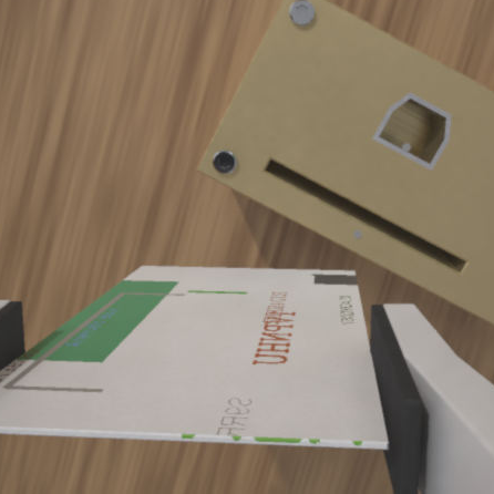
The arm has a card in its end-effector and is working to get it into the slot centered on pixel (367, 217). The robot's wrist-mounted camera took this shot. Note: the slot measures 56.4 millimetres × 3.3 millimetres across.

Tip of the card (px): (247, 269)
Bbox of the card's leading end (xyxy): [147, 265, 349, 274]
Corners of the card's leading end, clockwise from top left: (147, 265), (349, 270), (349, 274), (147, 269)
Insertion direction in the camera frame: [0.01, -0.16, 0.99]
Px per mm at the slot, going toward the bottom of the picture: 3.9
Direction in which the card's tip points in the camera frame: [0.06, -0.09, 0.99]
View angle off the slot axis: 14°
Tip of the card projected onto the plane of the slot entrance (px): (248, 267)
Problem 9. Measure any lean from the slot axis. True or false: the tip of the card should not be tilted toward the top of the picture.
False
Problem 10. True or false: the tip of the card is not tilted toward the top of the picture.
True
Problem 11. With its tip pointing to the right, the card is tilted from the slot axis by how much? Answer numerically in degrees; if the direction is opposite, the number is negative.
3
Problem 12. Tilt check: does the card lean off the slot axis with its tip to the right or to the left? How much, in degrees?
Right, 3°
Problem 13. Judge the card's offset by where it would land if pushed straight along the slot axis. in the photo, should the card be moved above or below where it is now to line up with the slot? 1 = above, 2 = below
1
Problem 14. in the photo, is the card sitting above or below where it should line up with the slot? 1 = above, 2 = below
2
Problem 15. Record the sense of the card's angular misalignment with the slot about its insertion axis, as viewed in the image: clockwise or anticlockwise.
anticlockwise
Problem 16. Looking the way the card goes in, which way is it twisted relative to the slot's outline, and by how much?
Counterclockwise, 27°
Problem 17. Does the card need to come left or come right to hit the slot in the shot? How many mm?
Right, 30 mm
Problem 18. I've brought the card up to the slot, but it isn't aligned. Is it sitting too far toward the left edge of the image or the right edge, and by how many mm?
The left edge, 30 mm
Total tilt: 5°
